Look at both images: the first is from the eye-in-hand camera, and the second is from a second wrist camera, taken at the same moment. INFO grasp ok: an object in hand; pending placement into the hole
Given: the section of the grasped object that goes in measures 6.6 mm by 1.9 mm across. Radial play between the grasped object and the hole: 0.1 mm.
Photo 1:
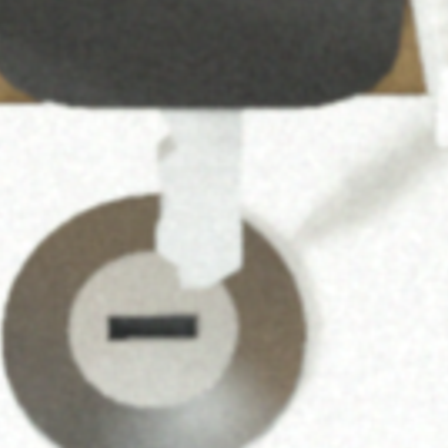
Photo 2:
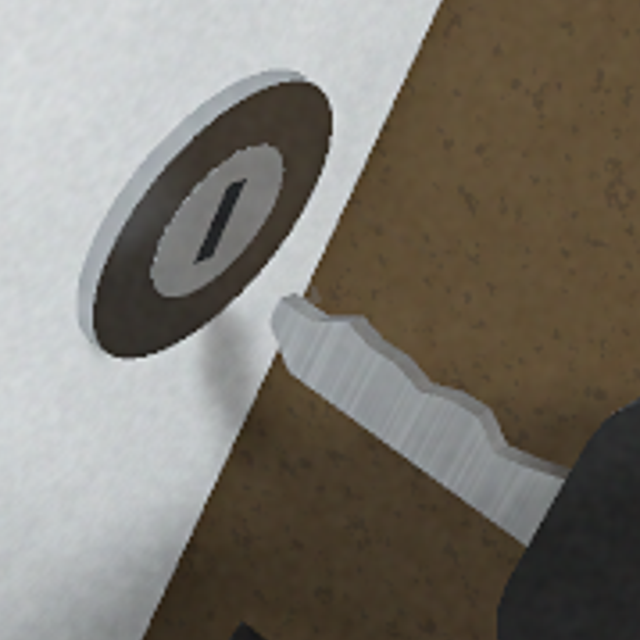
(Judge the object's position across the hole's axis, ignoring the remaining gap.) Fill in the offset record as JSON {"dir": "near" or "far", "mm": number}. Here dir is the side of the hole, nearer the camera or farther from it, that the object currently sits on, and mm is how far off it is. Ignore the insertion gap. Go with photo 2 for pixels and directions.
{"dir": "far", "mm": 2.2}
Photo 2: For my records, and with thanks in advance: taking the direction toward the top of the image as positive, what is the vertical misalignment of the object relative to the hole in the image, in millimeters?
-2.3 mm
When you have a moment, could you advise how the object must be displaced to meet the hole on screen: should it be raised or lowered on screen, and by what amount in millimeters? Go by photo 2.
Raised, 2.3 mm
